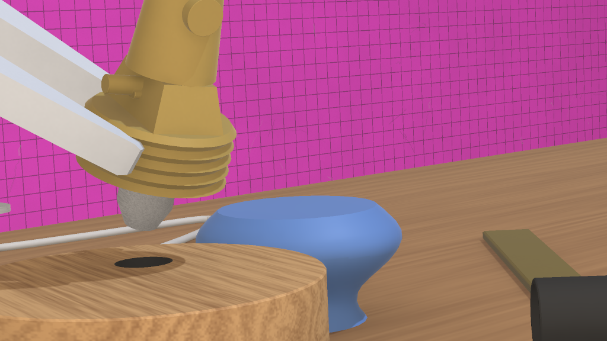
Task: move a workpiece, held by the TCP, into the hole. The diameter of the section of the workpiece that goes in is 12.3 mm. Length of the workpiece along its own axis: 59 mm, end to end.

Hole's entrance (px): (143, 262)
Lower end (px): (140, 224)
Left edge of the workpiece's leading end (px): (124, 221)
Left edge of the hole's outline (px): (114, 264)
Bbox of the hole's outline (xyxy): [114, 256, 172, 267]
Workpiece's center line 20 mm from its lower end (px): (157, 139)
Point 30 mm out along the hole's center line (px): (135, 126)
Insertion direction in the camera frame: [0.04, 0.99, 0.12]
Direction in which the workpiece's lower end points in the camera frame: [-0.22, 0.92, 0.32]
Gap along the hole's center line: 0.85 cm
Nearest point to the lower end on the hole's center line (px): (141, 224)
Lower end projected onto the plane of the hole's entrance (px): (142, 262)
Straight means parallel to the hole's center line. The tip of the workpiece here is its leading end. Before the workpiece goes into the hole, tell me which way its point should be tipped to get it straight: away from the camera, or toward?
Toward
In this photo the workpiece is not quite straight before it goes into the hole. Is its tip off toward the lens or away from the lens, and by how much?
Away from the lens, 14°
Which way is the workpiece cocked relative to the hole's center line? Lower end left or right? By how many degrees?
13 degrees left
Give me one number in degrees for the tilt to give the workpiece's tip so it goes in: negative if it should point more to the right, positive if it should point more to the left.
-13°
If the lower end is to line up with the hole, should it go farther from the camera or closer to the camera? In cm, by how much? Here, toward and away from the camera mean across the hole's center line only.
0.01 cm closer
